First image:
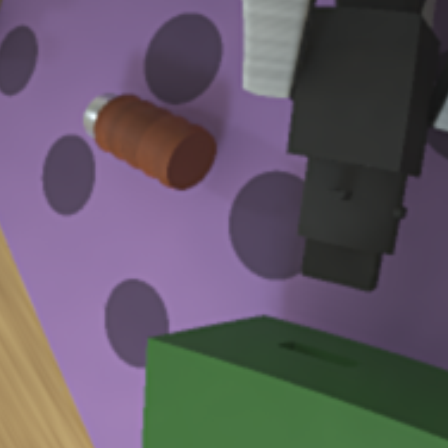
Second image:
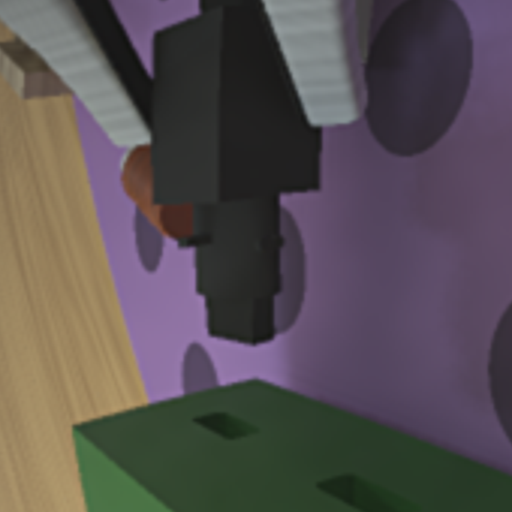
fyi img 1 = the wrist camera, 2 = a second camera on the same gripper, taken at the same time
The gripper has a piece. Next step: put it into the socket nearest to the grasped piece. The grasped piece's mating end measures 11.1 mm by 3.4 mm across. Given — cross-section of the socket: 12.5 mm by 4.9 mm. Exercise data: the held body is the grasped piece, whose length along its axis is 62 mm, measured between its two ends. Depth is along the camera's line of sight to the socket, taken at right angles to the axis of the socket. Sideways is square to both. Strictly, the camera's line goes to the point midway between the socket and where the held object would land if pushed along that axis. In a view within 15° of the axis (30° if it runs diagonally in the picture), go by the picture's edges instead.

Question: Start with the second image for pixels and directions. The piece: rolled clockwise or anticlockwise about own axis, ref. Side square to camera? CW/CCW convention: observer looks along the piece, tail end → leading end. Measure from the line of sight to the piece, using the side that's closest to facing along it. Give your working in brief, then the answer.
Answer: Across its leading end, its midline runs from (229, 340) to (251, 334)
Square to the camera, that would run from (227, 339) to (253, 336)
So it's rolled about 33° anticlockwise
So: anticlockwise
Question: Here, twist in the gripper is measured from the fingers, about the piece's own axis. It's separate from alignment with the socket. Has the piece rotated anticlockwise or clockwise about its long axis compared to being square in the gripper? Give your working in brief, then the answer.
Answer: Across its leading end, its midline runs from (229, 340) to (251, 334)
Square in the fingers, that would run from (234, 341) to (246, 334)
So it's rolled about 29° clockwise
So: clockwise
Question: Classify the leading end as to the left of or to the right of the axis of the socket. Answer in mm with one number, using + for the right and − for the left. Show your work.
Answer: Leading end at (240, 337), socket at (225, 424)
Gap along the axis ≈ 10.6 mm
Pushed straight in, it lands at (245, 418)
Its miss has a component of 20.2 px to the right
Scale that way ≈ 7.66 px/mm
Offset = 20.2 / 7.66 = 2.6 mm
So: 2.6
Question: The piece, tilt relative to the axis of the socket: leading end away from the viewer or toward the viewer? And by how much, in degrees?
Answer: 3° away
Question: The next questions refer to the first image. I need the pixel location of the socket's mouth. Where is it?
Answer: (319, 353)
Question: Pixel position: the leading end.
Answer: (338, 282)
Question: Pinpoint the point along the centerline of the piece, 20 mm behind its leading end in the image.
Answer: (359, 149)
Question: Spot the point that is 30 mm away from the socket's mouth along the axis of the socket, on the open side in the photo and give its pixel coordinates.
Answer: (349, 150)
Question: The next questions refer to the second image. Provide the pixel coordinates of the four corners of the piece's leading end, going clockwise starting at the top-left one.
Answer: (207, 336), (228, 330), (275, 340), (253, 346)
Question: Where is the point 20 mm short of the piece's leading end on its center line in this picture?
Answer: (234, 177)
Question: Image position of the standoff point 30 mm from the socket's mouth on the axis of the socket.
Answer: (216, 183)
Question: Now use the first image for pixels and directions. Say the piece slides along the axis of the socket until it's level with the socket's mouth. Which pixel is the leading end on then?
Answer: (327, 350)
